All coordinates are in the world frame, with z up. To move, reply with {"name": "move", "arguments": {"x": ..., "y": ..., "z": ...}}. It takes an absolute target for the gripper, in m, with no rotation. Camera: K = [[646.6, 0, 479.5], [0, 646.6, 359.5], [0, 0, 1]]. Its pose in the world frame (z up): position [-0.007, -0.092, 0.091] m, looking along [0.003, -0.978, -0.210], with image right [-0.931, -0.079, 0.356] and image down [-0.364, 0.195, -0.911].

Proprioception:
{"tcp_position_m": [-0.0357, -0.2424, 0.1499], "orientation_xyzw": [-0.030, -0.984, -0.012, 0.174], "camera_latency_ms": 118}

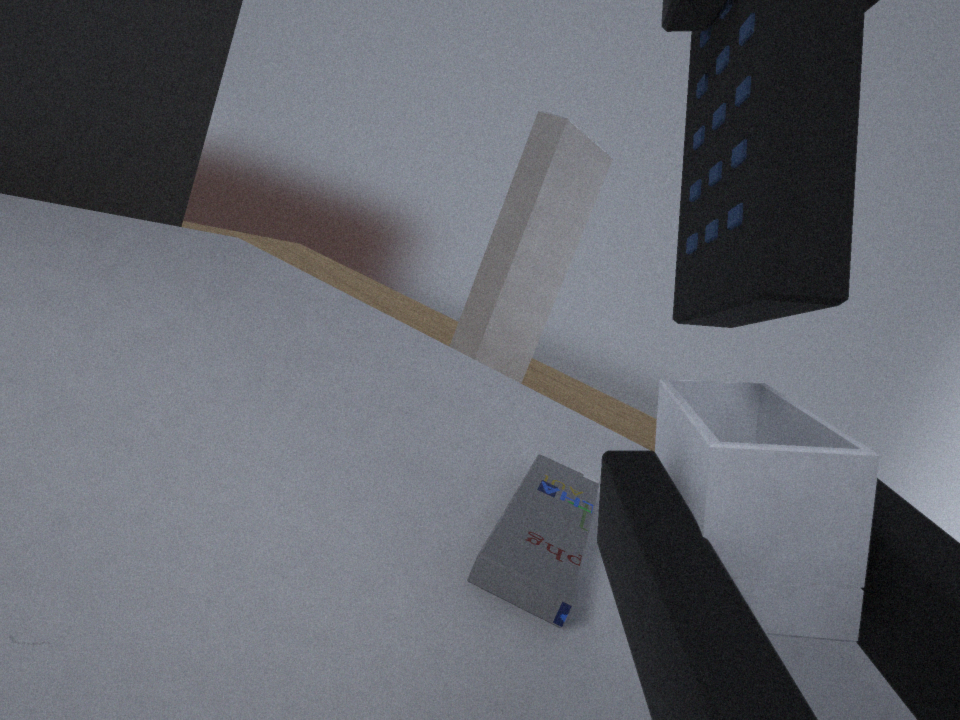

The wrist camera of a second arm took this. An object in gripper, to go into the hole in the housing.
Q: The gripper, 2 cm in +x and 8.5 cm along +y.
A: {"name": "move", "arguments": {"x": -0.0157, "y": -0.1574, "z": 0.1499}}
